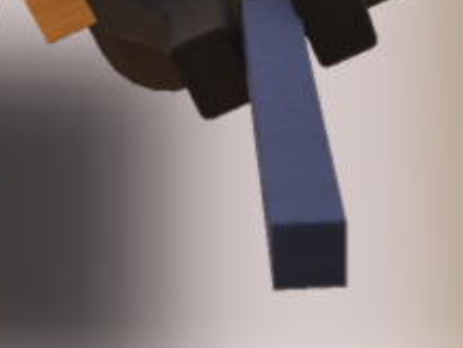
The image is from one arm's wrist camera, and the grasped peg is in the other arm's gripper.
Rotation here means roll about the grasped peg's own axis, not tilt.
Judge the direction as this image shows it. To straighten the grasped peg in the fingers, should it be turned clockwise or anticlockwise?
anticlockwise
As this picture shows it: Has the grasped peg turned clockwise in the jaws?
yes
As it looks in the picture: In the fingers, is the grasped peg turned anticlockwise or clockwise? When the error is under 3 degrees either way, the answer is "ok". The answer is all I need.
clockwise
